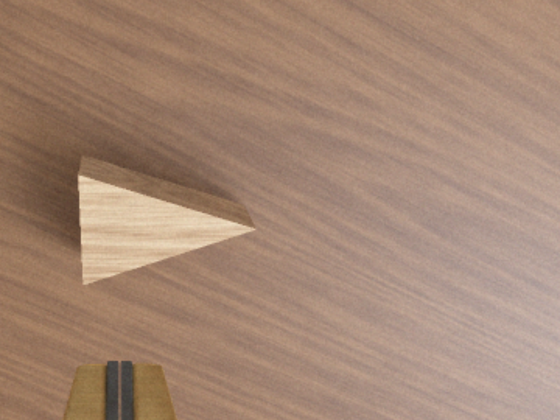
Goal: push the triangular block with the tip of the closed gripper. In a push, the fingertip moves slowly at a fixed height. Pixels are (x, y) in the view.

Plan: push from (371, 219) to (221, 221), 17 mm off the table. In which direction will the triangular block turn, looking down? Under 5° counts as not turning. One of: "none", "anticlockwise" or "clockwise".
none
